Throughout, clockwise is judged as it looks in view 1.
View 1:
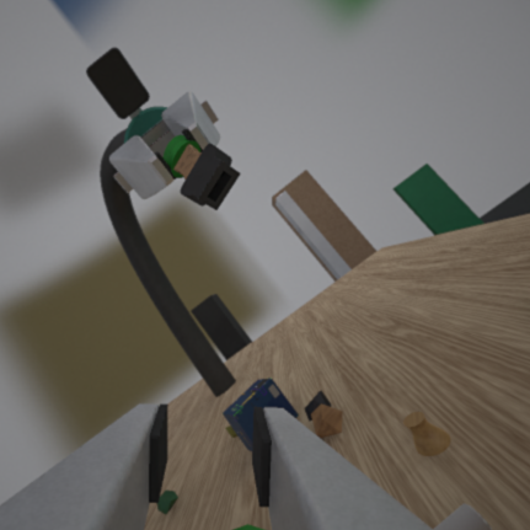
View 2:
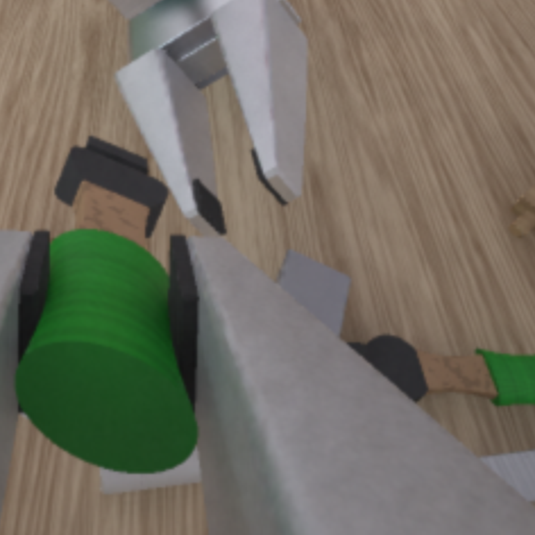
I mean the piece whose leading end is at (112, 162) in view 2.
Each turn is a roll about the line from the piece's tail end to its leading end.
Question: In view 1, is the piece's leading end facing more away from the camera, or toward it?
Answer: Toward
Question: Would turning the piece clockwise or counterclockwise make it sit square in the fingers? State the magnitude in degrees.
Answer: Clockwise, 21°
